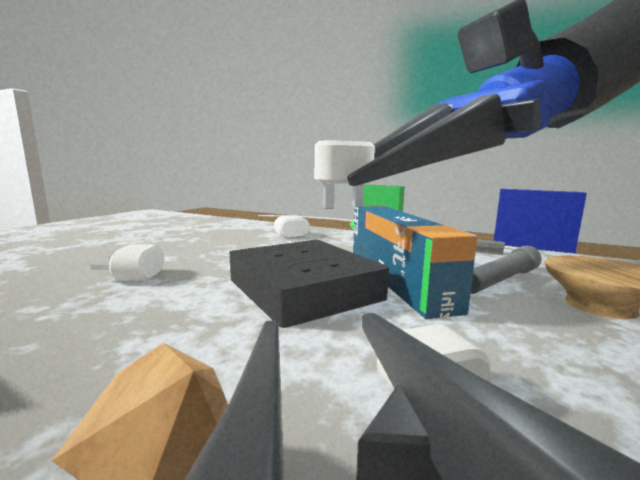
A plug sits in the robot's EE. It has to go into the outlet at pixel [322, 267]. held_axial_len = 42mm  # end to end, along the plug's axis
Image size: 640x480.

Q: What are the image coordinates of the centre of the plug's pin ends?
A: [343, 207]
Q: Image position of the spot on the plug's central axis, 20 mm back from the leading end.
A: [344, 177]
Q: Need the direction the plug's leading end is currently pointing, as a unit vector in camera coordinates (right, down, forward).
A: [-0.01, 0.97, 0.23]
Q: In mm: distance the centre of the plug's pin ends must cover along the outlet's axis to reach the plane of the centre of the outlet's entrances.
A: 39.0 mm
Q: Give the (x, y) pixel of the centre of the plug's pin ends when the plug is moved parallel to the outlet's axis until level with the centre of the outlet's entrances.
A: [341, 264]
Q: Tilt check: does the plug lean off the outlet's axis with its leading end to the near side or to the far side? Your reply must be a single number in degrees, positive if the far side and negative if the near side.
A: 0
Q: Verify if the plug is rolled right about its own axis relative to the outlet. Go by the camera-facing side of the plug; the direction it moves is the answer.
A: No
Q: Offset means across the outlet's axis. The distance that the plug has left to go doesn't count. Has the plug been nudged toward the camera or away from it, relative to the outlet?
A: Away from it
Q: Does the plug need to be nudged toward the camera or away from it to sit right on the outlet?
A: Toward it
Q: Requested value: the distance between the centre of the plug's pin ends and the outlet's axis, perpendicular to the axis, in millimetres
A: 15.9
